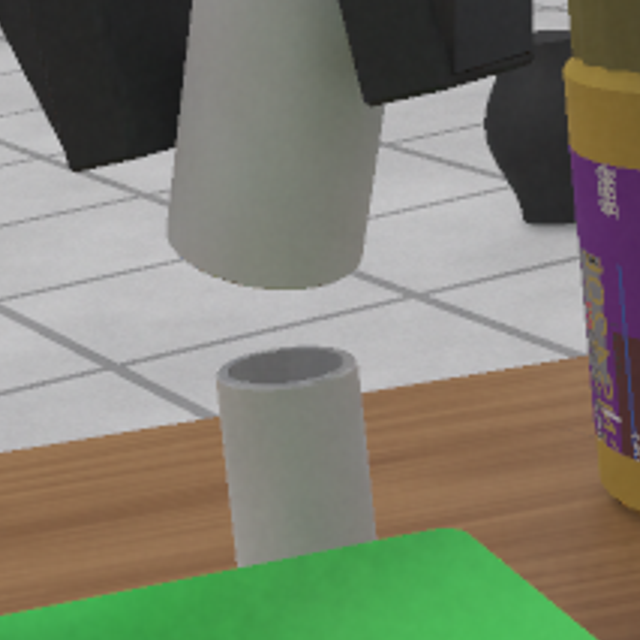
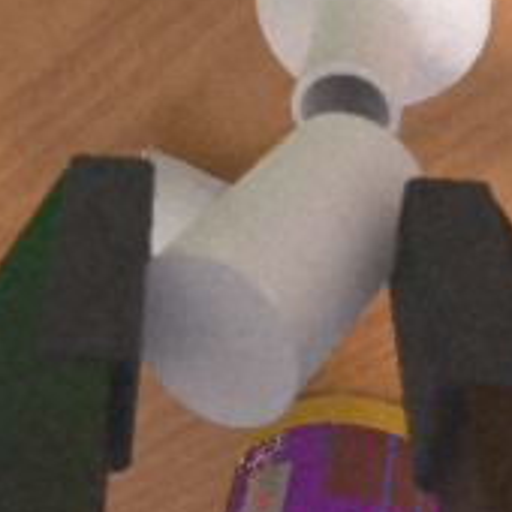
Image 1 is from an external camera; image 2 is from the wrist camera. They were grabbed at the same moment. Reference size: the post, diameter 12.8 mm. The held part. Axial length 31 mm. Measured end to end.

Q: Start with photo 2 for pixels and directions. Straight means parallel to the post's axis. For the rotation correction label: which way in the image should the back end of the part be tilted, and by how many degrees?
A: Right, 19°
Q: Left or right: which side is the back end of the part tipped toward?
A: Left
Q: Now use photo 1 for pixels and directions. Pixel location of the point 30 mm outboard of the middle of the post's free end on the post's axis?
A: (249, 36)
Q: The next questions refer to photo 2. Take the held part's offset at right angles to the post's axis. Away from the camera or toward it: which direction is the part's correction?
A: Toward the camera.
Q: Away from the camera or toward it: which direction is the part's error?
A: Away from the camera.
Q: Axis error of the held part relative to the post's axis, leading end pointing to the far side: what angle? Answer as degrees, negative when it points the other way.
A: 3
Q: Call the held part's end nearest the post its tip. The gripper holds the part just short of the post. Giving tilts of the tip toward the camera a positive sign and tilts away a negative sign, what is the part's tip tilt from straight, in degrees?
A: -3°
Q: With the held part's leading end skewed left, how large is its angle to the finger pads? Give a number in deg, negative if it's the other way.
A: -30
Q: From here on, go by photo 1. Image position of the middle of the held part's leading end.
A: (264, 243)
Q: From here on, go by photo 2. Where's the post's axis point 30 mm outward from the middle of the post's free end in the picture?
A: (303, 282)
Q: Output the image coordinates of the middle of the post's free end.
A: (344, 112)
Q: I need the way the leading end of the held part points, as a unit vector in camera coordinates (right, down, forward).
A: [0.52, -0.29, 0.80]
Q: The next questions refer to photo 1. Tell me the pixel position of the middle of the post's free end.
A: (286, 365)
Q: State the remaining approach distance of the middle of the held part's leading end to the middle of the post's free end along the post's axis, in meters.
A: 0.010 m
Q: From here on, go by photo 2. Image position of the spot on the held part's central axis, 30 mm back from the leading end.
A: (214, 336)
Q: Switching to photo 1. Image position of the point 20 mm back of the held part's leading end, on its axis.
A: (291, 40)
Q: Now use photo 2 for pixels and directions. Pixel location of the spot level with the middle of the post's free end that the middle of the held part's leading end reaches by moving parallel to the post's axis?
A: (365, 133)
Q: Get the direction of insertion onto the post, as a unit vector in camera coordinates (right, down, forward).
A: [0.23, -0.42, 0.88]
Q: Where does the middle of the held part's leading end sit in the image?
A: (354, 186)
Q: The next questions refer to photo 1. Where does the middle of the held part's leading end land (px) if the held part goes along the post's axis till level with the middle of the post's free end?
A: (276, 356)
